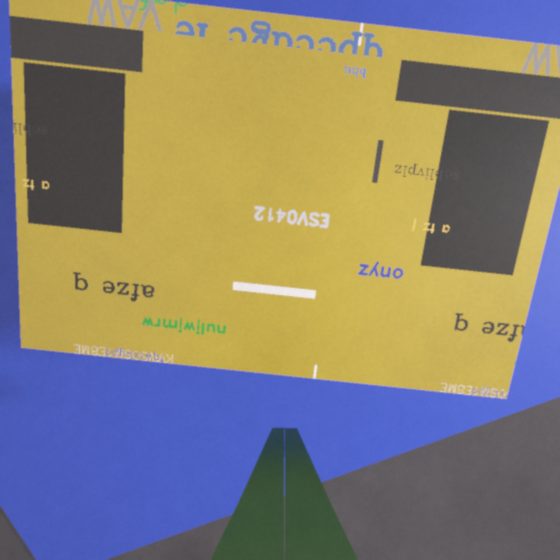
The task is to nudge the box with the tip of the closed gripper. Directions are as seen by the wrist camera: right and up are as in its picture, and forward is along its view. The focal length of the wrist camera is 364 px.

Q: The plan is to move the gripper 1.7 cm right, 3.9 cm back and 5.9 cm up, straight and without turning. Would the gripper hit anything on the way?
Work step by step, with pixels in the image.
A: Path of the gripper's tip: [284, 433] to [364, 239]
Height above the table: 5.8 cm to 8.4 cm
After 2.8 cm, a finger hits the box at [330, 378].
Answer: Yes

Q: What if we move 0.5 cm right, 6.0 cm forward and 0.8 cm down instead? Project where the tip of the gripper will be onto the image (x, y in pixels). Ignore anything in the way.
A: [292, 397]

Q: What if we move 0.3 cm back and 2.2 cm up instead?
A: [284, 368]
